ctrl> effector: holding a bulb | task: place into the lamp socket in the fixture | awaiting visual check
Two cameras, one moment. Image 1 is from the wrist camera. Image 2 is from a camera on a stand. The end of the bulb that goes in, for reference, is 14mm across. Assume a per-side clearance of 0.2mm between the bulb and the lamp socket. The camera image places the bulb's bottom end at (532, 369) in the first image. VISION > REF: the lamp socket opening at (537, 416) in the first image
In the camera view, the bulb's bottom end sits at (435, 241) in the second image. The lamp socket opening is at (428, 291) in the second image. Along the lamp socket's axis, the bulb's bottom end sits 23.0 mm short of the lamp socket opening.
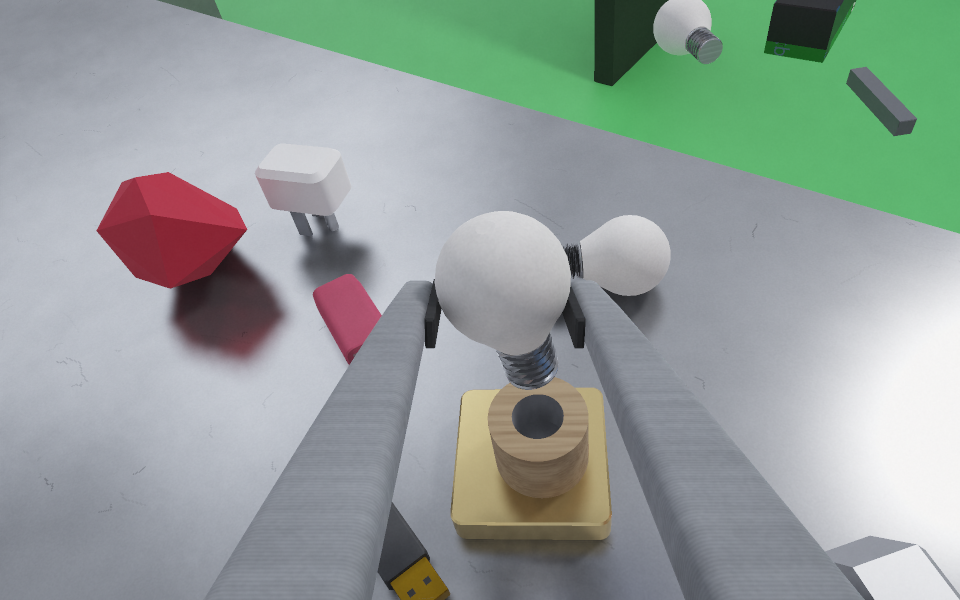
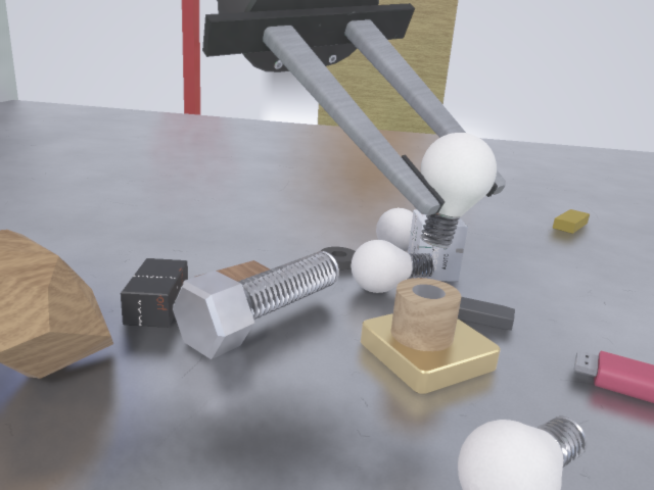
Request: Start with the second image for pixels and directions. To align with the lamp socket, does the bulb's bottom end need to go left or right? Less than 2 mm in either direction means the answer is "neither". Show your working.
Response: Leading end at (435, 241), lamp socket at (428, 291)
Gap along the axis ≈ 23.0 mm
Pushed straight in, it lands at (427, 290)
Its miss has a component of 1.2 px left
Scale that way ≈ 2.33 px/mm
Offset = 1.2 / 2.33 = 0.5 mm
So: neither
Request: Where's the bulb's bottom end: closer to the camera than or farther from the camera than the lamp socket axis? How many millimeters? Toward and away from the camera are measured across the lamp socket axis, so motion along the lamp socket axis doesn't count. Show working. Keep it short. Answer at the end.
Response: The second image: leading end at (435, 241), lamp socket at (428, 291)
The first image: leading end at (532, 369), lamp socket at (537, 416)
Let g be the gap along the axis, d the offset away from the second image's camera, and s the offset to the right in the second image
s ≈ -0.5 mm
In the second image it looks 21.1 mm out along the axis: 0.91 g + 0.42 d = 21.1
In the first image it looks 11.6 mm out along the axis: 0.53 g - 0.55 d + 0.64 s = 11.6
Solving: g = 23.0 mm, d = 0.5 mm
So: 0.5 mm farther
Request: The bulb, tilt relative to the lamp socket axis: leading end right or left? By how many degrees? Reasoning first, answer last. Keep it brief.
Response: Leading end at (435, 241)
30 mm back along its center line: (456, 173)
If it were straight, that would be at (445, 172)
The difference has a component of 11.1 px right
At about 2.53 px/mm, that's 11.1 / 2.53 = 4.4 mm
Its tail end leans asin(4.4 / 30) = 8° that way, so its leading end points left
So: 8 deg left
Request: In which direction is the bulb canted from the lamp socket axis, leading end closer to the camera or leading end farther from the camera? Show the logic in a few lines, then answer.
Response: If it were straight, the bulb would be seen about 70° from end-on
It's seen about 74° from end-on
Its tail end leans 74 - 70 = 4° farther from the camera, so its leading end points closer to the camera
So: Closer
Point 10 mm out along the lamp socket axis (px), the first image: (535, 395)
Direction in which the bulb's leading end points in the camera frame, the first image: [0.26, 0.70, 0.67]
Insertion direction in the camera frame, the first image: [0.12, 0.67, 0.74]
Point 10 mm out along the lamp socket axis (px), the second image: (431, 270)
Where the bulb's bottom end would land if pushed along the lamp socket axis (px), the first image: (537, 418)
